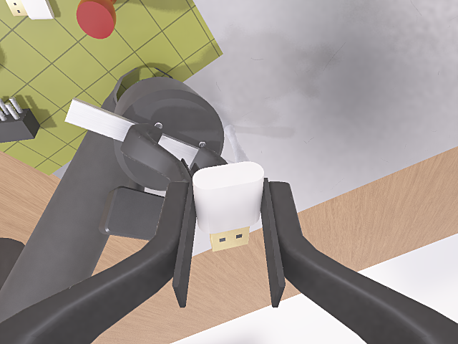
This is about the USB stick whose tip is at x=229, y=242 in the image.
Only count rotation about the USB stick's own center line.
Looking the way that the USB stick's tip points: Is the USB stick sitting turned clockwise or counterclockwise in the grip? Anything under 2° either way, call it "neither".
Counterclockwise
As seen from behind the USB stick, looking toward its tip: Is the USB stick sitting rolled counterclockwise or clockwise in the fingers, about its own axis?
Counterclockwise
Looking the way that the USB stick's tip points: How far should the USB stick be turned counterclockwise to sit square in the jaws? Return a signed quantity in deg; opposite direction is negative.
-14
